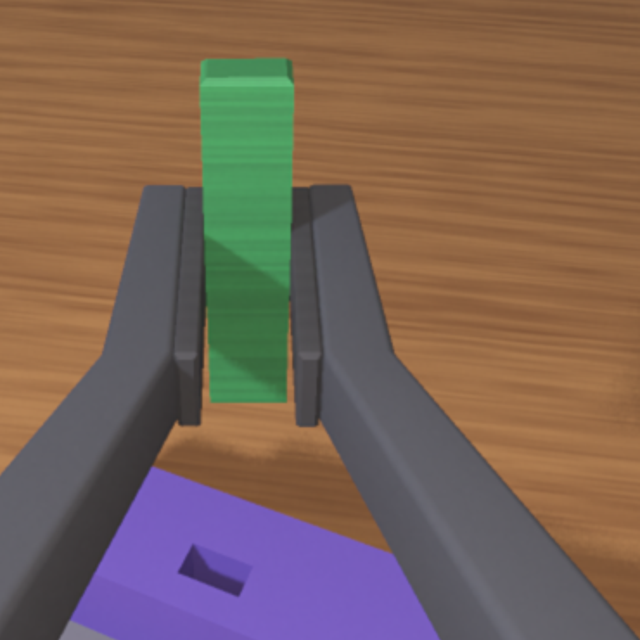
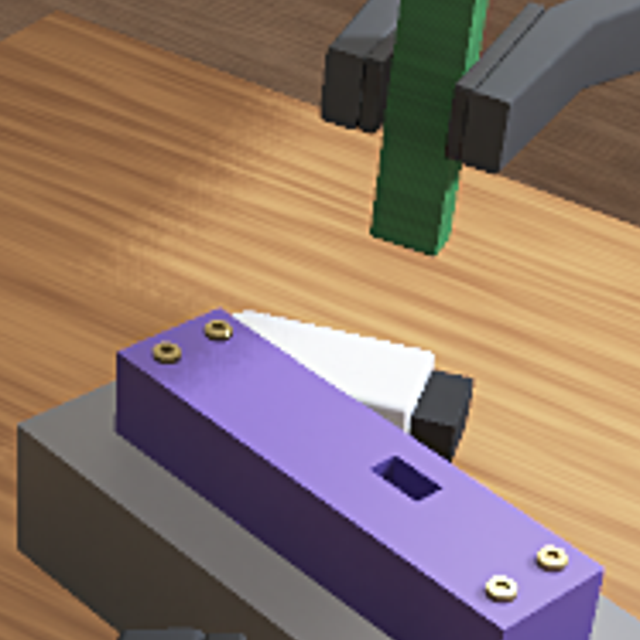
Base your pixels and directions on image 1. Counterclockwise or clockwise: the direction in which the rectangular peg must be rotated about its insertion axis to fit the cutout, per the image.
clockwise

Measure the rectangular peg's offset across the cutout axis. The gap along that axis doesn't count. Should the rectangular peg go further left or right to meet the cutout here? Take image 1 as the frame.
left
